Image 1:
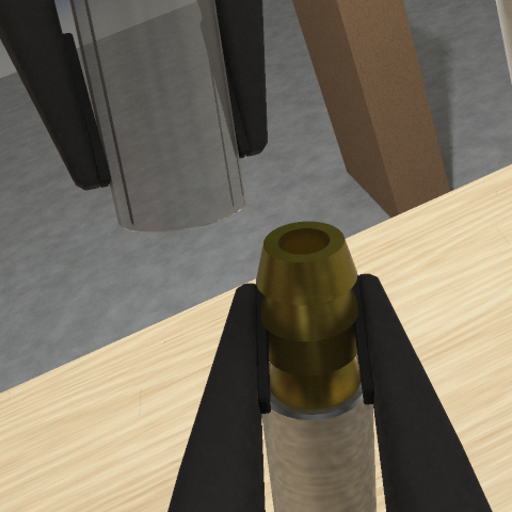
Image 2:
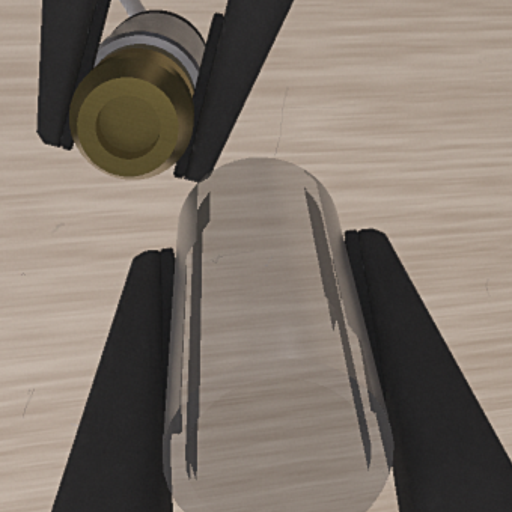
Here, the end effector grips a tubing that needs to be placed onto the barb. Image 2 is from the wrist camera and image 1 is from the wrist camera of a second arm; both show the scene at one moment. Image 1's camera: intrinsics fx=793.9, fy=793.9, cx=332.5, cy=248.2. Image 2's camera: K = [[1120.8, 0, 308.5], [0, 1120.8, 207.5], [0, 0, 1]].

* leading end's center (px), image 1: (182, 211)
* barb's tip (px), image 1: (303, 241)
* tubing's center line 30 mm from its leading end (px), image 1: (146, 17)
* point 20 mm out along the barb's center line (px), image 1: (294, 118)
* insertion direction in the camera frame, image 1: [0.05, 0.86, 0.51]
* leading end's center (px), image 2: (258, 231)
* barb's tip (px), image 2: (128, 127)
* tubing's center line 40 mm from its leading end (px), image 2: (275, 413)
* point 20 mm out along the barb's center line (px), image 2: (114, 157)
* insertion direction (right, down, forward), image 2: [-0.08, -0.23, 0.97]
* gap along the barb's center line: 2 mm
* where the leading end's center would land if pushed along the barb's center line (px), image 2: (257, 226)
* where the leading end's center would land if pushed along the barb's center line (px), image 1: (184, 224)
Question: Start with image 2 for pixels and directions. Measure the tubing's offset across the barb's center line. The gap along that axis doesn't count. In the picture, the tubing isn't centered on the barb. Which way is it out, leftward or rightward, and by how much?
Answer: Rightward, 16 mm
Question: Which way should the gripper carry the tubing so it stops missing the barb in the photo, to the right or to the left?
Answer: It should carry it to the left.
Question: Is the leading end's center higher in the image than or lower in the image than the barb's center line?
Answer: lower
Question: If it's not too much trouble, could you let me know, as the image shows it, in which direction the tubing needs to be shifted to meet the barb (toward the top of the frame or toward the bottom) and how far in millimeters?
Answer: Toward the top of the frame, 13 mm
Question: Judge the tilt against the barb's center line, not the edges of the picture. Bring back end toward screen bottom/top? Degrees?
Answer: Toward screen top, 11°
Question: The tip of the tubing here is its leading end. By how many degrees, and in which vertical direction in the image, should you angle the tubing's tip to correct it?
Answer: 11° down
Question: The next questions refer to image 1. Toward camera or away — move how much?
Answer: 10 mm toward the camera.
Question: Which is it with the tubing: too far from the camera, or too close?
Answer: Too far from the camera, 10 mm.
